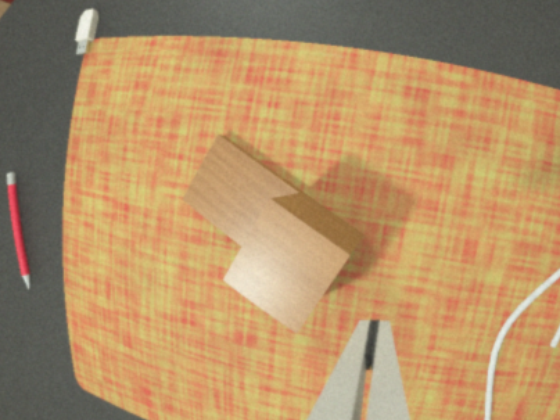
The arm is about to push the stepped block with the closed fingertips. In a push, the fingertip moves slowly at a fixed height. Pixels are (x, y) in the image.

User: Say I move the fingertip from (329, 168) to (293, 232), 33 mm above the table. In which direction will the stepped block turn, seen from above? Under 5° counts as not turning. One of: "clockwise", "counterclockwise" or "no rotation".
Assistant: no rotation
